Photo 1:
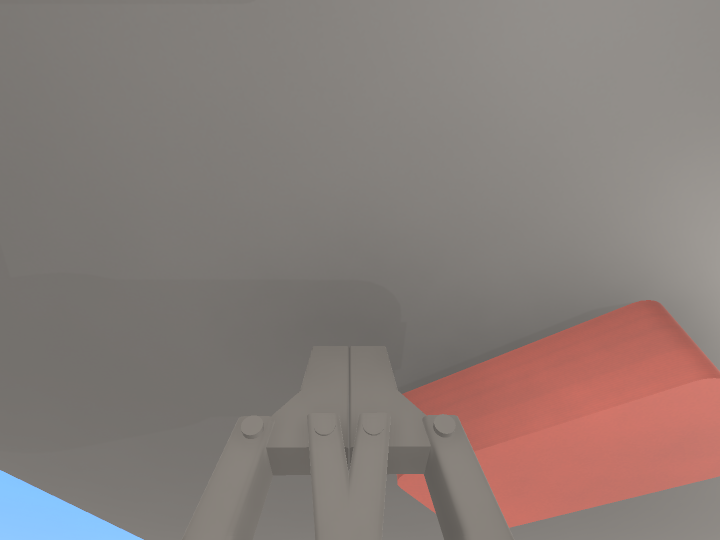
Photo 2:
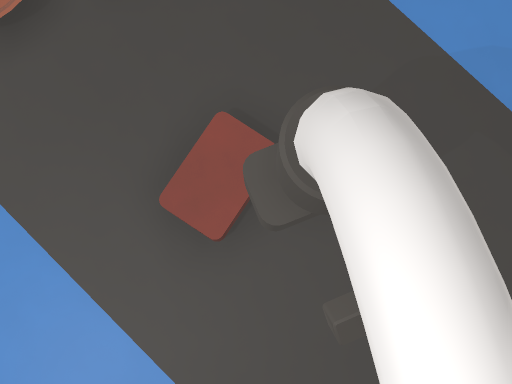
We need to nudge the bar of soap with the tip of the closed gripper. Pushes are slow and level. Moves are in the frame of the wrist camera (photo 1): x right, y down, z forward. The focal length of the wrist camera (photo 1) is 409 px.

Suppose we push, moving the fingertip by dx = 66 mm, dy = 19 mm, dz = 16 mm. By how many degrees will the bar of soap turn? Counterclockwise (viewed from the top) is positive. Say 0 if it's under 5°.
-29

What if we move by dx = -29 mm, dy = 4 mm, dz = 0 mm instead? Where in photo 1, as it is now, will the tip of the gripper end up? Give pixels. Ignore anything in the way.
[242, 374]
